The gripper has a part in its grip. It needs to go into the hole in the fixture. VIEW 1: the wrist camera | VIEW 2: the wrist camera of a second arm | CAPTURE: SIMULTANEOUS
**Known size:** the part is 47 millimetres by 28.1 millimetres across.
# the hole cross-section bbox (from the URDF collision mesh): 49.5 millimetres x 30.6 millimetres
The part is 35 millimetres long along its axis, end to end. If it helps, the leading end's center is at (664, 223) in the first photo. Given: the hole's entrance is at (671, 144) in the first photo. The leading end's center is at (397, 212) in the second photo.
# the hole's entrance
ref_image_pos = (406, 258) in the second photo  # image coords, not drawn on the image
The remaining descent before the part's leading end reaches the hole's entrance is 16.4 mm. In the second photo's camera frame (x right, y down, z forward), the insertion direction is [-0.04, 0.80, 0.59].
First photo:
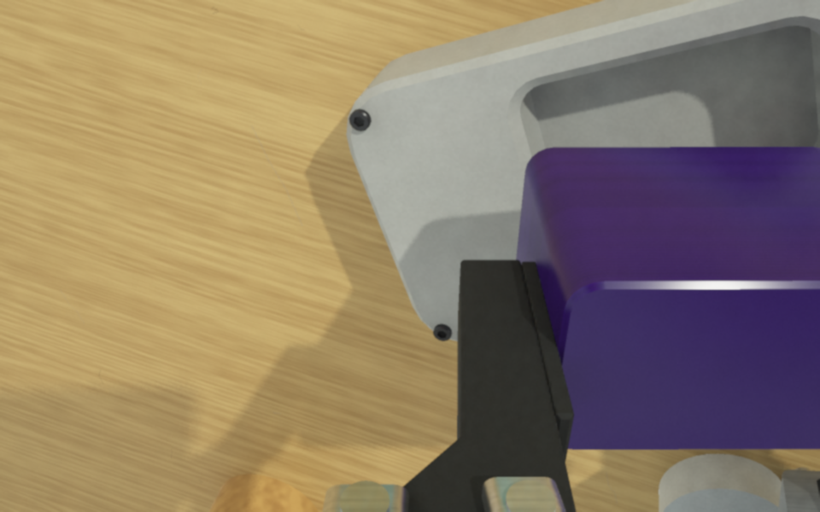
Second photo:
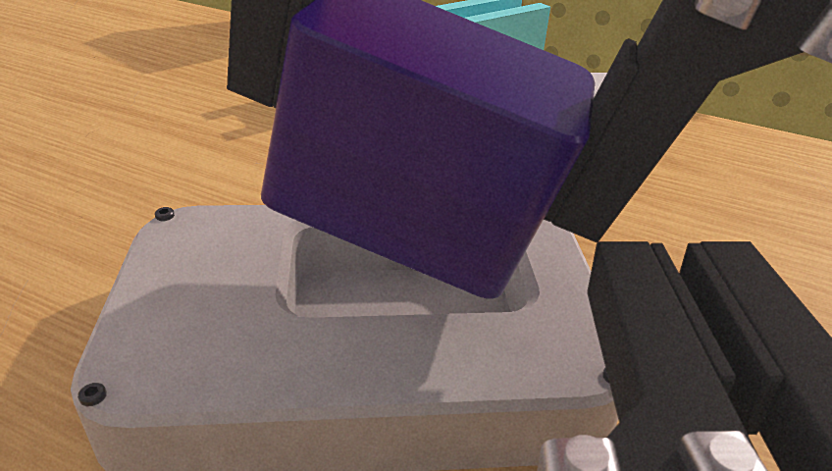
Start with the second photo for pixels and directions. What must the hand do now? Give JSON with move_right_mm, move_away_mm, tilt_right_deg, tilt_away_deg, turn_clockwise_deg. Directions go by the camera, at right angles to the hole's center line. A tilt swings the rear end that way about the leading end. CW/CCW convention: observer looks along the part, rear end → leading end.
{"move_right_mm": 2.1, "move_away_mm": 6.3, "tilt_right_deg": -14, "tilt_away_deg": 5, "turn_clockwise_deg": -20}
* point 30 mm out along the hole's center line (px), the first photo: (678, 233)
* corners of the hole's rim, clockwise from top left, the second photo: (294, 219), (505, 216), (535, 304), (283, 311)
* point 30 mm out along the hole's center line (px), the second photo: (411, 133)
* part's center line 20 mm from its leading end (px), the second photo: (428, 125)
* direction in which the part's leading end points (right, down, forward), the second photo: [-0.29, 0.72, 0.63]
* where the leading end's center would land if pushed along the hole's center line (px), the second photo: (395, 277)
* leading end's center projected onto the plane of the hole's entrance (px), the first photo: (662, 177)
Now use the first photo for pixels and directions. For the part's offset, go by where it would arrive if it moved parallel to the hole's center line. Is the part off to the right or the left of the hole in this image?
The left
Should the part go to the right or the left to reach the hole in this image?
The right
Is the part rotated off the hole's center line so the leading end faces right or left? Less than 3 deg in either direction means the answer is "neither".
left
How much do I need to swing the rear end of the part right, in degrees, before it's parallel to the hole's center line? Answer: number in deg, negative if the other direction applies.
-14
